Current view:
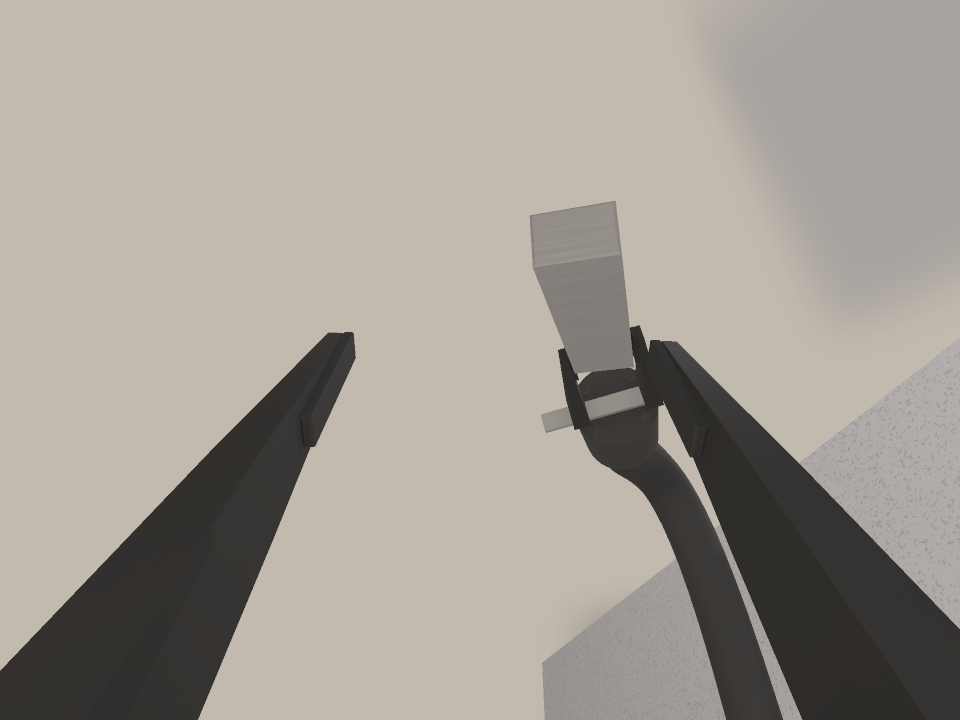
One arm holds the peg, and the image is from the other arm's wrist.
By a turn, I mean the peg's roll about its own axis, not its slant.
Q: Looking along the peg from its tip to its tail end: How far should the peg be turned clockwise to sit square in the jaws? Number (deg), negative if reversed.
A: -11.2

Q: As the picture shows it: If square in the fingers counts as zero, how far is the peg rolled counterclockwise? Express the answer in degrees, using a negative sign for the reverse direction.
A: -11.2
